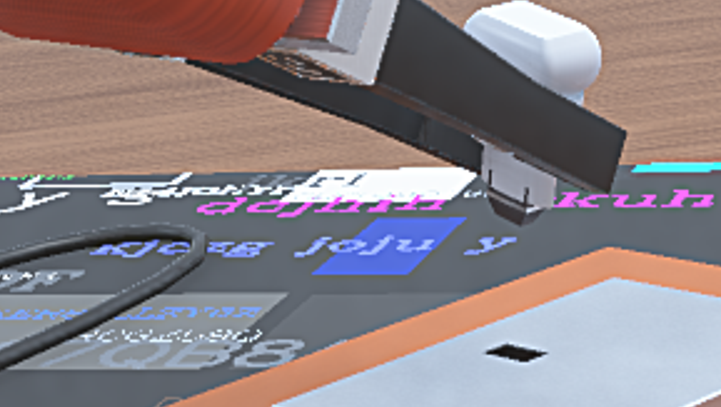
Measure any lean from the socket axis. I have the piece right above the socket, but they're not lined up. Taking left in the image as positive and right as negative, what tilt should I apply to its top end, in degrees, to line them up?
10°
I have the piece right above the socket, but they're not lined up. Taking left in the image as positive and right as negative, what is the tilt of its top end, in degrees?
-10°
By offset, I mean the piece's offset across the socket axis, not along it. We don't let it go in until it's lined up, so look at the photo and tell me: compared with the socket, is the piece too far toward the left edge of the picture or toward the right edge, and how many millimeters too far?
Toward the right edge, 2.0 mm
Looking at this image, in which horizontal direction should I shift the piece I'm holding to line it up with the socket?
To the left.
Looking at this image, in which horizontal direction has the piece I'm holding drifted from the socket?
To the right.
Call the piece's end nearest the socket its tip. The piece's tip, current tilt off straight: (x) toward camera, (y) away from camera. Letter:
y
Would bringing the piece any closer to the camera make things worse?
No
